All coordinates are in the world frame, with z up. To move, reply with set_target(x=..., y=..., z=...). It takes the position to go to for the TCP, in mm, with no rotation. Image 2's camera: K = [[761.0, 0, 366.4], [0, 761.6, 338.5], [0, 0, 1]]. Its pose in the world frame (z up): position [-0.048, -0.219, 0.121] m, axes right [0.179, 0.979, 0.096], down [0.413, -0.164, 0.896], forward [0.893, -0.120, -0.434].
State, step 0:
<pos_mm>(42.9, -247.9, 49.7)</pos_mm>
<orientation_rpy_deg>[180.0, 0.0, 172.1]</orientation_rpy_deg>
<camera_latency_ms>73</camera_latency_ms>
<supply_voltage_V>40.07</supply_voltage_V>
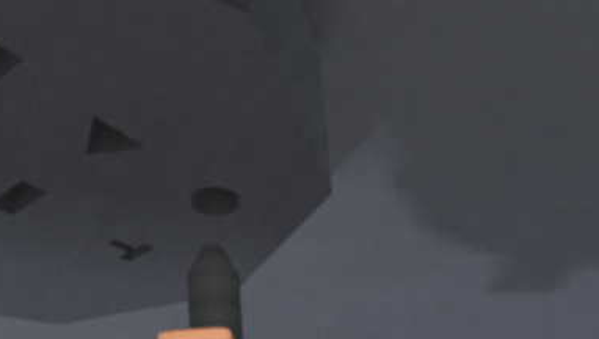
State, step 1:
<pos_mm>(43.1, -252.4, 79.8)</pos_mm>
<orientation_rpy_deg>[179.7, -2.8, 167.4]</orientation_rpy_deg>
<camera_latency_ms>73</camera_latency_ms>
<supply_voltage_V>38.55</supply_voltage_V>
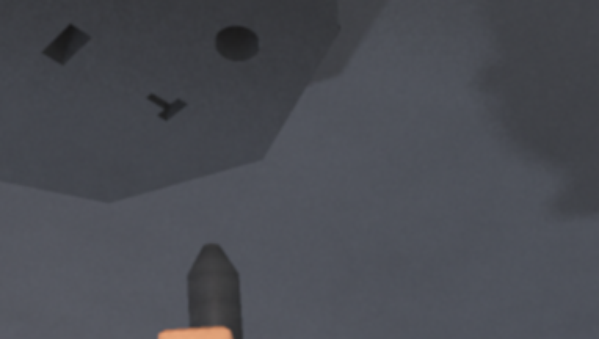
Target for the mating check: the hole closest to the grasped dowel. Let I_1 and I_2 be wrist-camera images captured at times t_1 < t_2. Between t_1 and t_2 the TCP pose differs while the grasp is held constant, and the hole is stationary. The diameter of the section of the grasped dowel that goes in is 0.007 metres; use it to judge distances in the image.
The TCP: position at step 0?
(42.9, -247.9, 49.7)
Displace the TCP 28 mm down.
set_target(x=43.1, y=-252.4, z=51.8)
